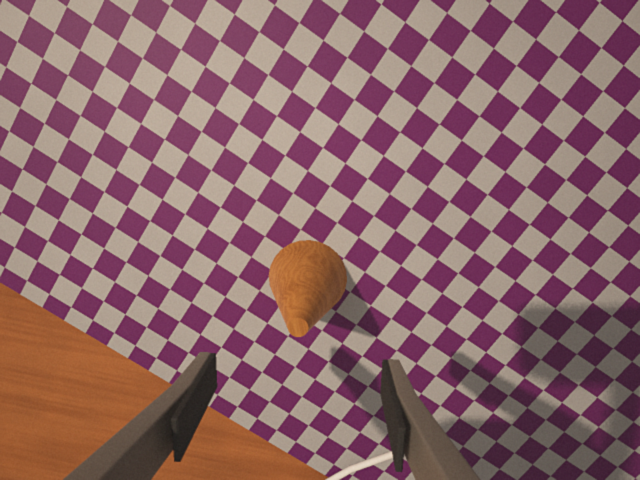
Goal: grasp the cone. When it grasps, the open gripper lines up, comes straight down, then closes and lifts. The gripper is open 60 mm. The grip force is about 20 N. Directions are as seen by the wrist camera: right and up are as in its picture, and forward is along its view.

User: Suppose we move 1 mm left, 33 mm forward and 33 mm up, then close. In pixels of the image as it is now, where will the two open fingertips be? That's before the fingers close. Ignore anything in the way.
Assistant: [233, 271] and [366, 276]

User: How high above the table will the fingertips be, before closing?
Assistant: 44 mm

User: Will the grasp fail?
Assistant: Yes.

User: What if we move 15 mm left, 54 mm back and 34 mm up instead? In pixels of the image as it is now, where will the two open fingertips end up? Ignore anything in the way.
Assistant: [89, 299] and [350, 308]

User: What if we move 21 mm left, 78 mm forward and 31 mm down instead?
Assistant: [215, 378] and [321, 382]
